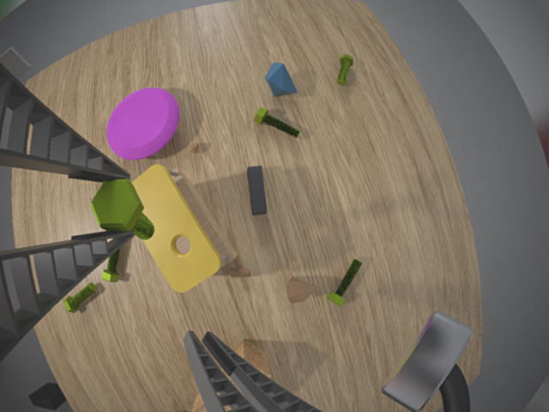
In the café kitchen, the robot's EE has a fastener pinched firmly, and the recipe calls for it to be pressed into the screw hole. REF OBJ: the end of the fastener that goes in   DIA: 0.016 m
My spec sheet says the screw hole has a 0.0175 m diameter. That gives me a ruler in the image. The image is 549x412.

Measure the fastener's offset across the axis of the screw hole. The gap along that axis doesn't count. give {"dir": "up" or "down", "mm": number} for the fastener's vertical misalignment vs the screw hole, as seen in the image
{"dir": "up", "mm": 18.2}

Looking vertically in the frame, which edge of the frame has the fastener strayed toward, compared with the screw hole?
The top edge

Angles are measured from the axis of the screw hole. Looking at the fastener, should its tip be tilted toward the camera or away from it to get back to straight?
toward

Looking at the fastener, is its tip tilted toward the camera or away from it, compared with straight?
away

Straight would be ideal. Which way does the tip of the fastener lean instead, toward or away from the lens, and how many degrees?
Away from the lens, 20°

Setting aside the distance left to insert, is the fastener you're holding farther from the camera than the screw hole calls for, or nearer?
Farther

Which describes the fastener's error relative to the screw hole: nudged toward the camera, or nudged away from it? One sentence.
It's nudged away from the camera.

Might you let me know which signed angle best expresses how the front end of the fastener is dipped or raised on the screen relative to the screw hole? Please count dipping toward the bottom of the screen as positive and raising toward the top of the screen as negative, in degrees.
+11°
